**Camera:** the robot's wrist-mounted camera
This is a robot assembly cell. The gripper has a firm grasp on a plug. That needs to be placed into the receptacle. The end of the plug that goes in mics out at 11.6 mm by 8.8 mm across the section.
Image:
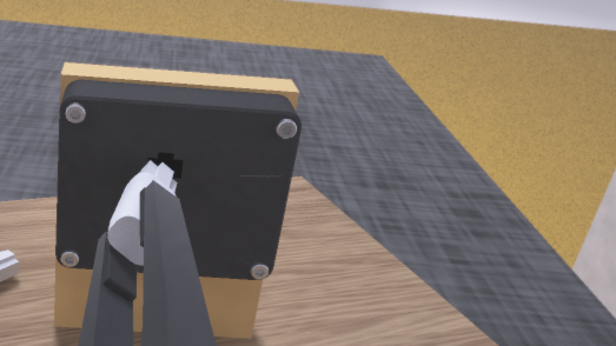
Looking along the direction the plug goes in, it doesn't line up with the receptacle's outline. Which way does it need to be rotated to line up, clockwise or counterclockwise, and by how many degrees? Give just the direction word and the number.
counterclockwise 35

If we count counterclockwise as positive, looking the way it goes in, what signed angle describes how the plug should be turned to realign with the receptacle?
35°

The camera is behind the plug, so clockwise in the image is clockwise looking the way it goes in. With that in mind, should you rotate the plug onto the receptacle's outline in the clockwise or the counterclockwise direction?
Rotate it in the counterclockwise direction.

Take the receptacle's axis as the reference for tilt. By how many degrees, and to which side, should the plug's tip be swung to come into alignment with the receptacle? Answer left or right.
8 degrees, left

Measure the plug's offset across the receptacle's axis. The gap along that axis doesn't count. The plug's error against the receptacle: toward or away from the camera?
Toward

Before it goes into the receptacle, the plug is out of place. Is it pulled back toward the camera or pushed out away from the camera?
Pulled back

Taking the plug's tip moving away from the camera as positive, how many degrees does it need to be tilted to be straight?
-5°

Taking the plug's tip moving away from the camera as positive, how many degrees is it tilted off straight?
5°

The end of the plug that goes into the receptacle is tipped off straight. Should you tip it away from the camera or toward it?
toward

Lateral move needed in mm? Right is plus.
2.6 mm
